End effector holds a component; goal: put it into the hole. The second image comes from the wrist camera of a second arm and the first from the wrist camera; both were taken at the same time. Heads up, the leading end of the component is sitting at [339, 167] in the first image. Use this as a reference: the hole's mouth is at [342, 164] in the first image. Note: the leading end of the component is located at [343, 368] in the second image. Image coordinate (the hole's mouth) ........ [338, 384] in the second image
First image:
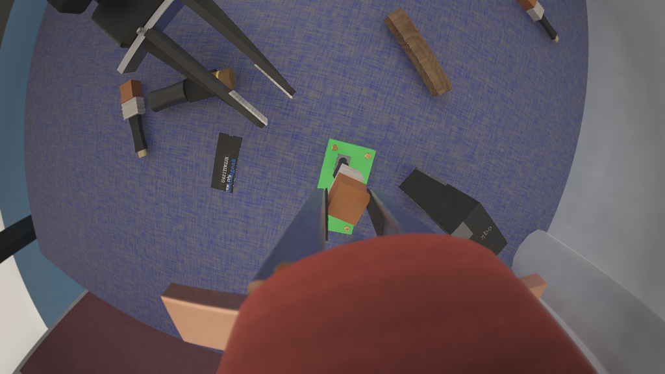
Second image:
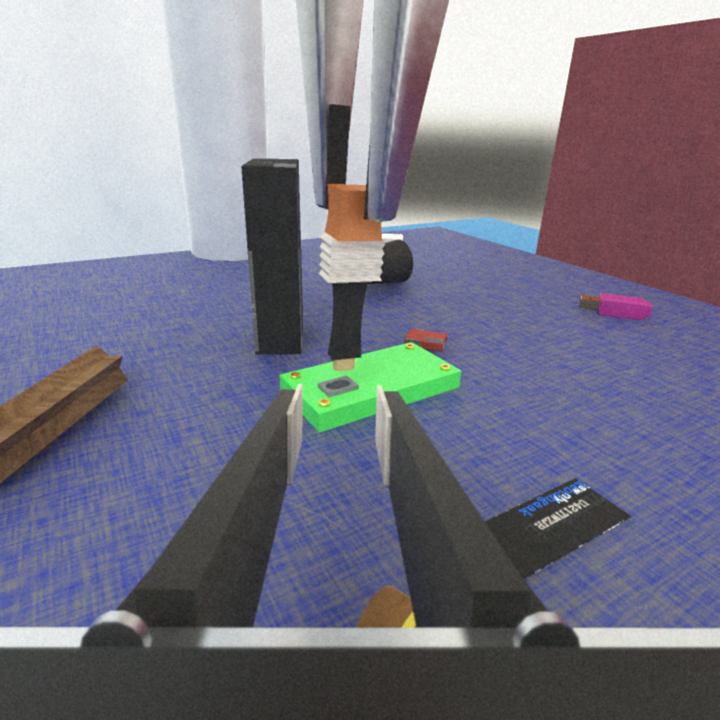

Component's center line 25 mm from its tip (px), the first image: [341, 176]
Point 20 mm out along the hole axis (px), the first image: [345, 169]
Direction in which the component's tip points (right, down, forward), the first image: [-0.03, -0.31, 0.95]
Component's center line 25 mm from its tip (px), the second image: [347, 313]
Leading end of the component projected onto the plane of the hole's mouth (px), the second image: [343, 385]
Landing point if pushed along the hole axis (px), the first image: [338, 165]

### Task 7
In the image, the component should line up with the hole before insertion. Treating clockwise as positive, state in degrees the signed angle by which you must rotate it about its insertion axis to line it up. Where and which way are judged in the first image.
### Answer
-11°

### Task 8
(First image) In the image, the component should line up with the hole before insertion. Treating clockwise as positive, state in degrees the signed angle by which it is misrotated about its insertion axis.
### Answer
+11°

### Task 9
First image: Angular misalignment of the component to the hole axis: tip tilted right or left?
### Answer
Right

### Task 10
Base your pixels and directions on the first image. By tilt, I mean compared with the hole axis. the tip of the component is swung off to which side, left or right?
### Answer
right

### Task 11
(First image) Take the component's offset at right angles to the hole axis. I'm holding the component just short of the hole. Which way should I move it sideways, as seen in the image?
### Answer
Right.

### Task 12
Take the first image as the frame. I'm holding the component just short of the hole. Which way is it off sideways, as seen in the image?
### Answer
Left.

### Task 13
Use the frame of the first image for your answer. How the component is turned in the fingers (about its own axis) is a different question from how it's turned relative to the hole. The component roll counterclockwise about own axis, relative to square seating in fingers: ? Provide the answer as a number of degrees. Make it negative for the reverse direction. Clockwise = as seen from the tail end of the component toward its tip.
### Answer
-23

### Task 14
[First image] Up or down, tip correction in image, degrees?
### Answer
Down 2°

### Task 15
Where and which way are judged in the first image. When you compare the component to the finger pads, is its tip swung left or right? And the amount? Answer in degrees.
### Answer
0 degrees

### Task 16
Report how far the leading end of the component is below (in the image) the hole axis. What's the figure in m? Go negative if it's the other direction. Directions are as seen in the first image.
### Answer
0.0006

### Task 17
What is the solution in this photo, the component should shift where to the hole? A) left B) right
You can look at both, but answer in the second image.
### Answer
A
